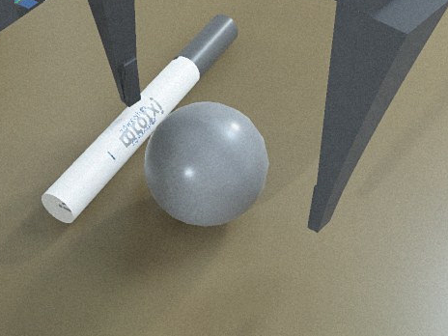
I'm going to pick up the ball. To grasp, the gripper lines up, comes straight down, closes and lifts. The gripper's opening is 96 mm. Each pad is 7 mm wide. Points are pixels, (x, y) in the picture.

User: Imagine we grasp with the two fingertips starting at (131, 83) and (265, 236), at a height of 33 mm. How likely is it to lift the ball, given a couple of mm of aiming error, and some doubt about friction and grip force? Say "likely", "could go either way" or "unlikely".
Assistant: could go either way
